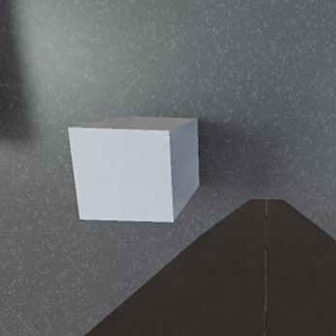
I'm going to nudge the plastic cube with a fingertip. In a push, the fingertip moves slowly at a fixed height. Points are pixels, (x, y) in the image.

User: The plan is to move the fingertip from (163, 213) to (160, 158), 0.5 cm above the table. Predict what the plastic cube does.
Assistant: It slides along with almost no turn.

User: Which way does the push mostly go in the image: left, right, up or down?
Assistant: up
